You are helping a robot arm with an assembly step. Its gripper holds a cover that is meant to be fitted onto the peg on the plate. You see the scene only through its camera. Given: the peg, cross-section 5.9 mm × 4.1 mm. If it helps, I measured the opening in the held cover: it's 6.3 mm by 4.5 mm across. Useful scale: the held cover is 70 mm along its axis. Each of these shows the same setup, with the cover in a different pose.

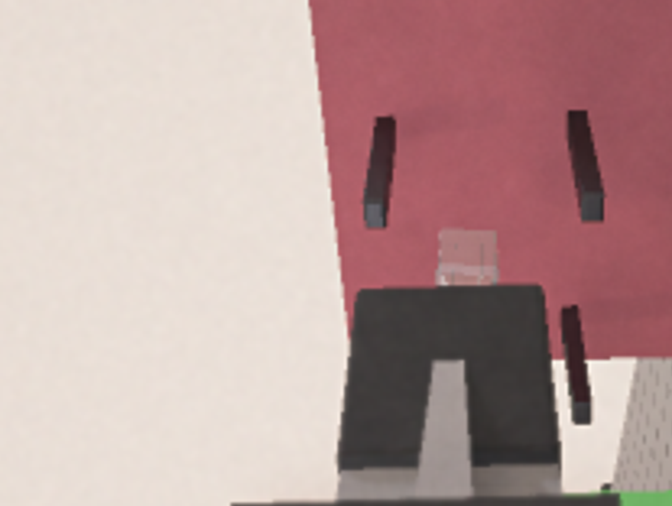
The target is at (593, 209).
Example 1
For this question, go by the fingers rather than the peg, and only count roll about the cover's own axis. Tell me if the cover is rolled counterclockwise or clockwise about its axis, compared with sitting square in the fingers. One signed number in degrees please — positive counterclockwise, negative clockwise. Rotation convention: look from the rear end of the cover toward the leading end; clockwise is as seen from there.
-4
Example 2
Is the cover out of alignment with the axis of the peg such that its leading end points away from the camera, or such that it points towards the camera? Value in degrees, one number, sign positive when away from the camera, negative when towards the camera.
7
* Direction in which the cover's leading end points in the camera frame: [0.02, -0.53, 0.85]

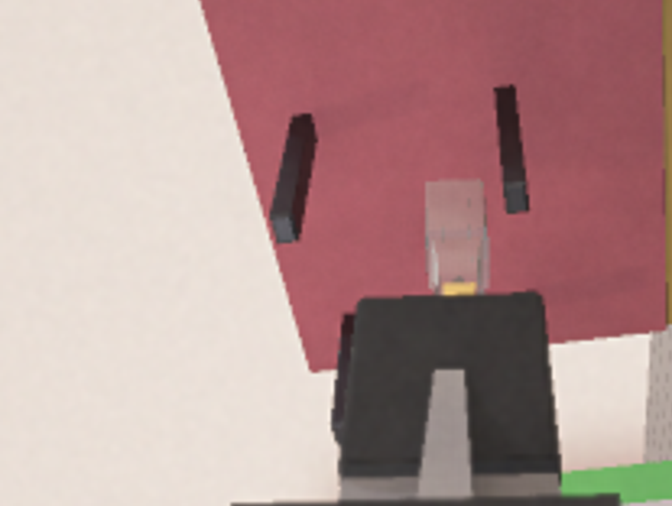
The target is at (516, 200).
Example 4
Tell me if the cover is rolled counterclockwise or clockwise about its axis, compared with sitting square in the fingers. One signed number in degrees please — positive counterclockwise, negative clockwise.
0
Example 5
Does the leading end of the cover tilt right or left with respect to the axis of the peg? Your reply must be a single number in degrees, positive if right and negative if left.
-1
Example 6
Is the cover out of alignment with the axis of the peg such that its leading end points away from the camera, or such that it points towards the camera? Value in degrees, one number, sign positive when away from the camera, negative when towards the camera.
0
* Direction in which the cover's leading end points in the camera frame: [-0.03, -0.67, 0.74]

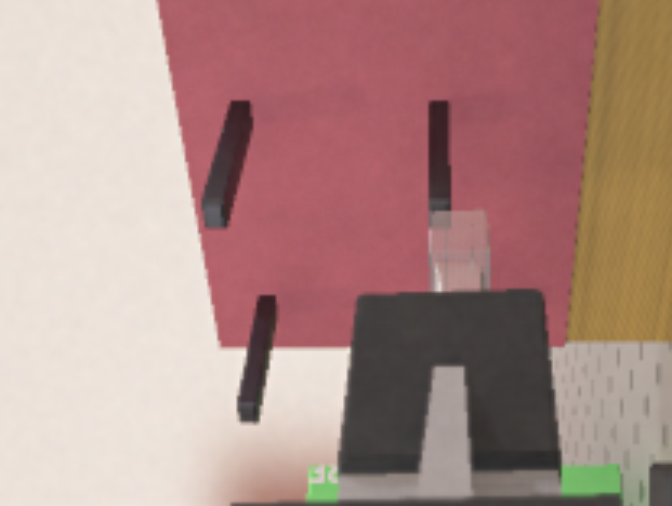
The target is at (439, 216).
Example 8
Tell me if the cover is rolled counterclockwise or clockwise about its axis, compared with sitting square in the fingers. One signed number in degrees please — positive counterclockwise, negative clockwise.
0
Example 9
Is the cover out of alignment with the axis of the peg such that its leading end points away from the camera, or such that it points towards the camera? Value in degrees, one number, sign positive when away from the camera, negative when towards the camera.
7
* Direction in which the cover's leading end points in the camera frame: [-0.01, -0.59, 0.81]

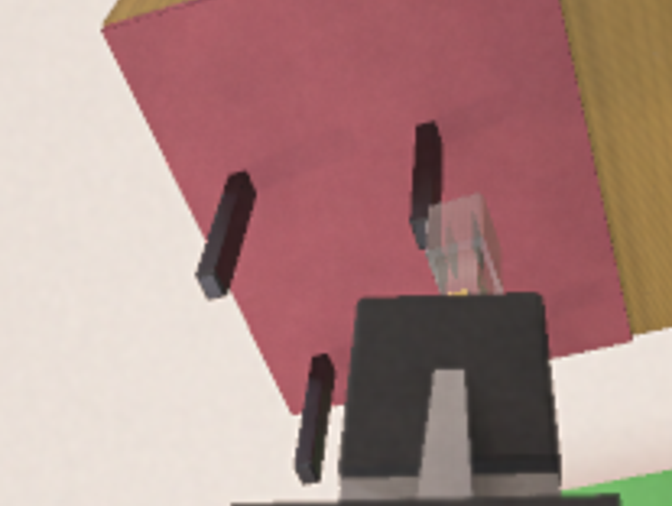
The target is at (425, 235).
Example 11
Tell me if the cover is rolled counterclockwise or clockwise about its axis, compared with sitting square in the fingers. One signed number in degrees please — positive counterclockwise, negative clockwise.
16
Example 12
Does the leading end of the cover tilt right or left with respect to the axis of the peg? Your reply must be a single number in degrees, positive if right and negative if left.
1
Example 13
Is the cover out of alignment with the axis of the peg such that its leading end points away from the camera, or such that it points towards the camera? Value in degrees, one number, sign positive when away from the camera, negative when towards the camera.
2
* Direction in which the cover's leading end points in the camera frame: [0.01, -0.62, 0.78]

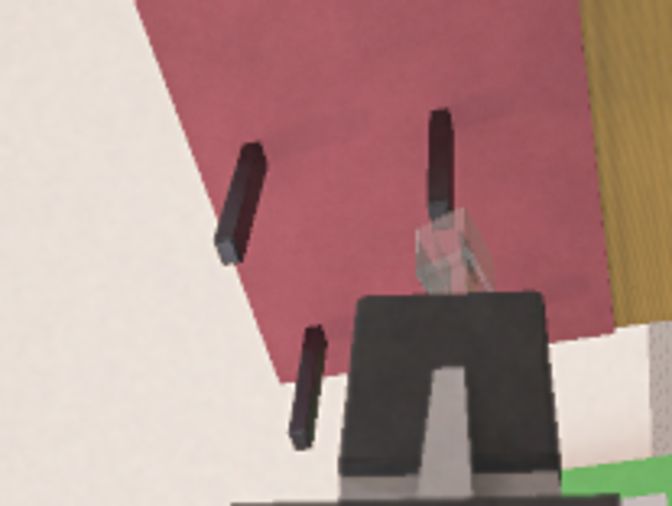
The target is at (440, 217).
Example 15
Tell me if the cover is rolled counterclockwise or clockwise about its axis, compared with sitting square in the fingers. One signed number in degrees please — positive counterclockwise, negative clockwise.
26
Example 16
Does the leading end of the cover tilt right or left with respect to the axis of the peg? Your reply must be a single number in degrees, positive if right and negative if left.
-1
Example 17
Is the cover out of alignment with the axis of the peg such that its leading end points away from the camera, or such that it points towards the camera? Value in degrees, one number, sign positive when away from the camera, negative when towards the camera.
6
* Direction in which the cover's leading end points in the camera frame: [-0.03, -0.58, 0.82]

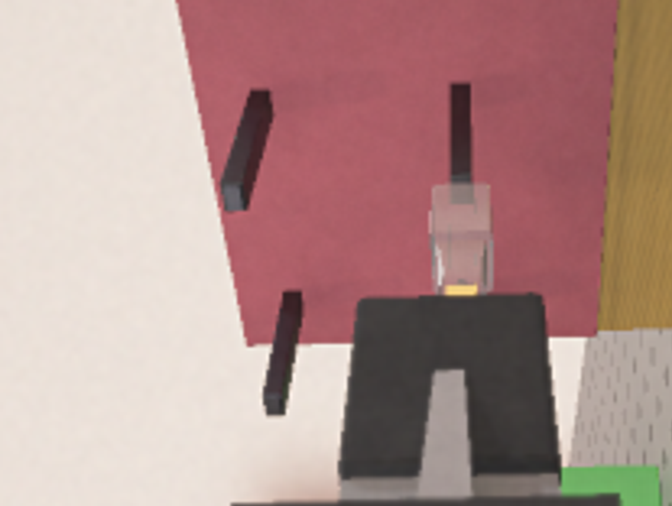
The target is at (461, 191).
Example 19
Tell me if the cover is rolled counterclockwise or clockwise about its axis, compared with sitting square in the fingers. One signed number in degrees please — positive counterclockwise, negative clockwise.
0
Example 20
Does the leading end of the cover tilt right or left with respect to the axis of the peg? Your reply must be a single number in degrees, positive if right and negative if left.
0
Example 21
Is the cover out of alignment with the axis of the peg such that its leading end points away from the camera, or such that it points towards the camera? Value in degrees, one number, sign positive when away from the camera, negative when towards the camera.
0
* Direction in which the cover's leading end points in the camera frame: [0.00, -0.66, 0.75]
